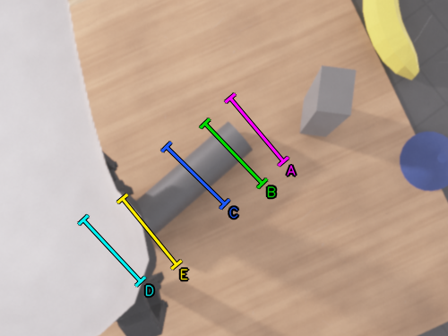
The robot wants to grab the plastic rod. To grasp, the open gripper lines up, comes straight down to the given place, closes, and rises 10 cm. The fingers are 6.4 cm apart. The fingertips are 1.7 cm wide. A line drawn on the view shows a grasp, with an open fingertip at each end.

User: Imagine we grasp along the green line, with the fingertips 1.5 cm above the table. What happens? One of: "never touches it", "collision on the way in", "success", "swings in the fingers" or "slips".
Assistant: success
